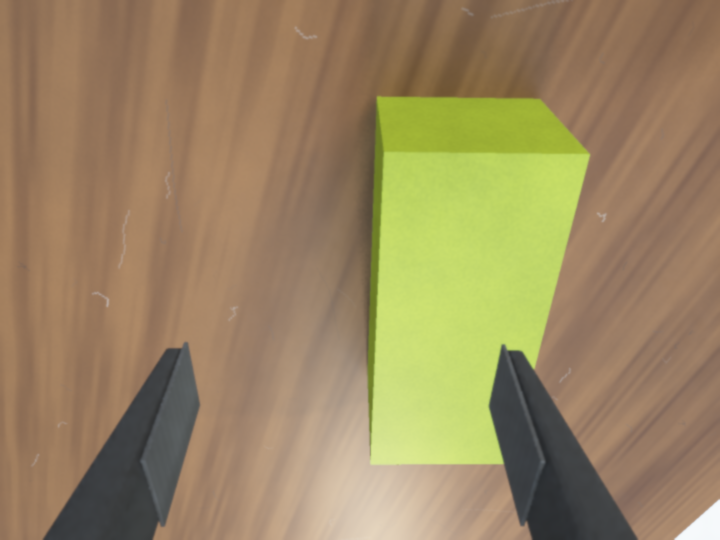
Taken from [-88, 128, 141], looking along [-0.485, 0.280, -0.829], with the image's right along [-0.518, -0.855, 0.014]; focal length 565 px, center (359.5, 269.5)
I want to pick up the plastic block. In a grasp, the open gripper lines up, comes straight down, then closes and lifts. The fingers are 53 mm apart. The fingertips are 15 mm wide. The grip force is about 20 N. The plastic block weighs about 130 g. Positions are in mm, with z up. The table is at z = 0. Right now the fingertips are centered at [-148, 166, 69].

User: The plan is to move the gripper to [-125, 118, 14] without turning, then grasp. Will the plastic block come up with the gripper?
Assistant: No

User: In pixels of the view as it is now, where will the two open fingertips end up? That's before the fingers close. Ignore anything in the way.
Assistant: [354, 37] and [601, 42]
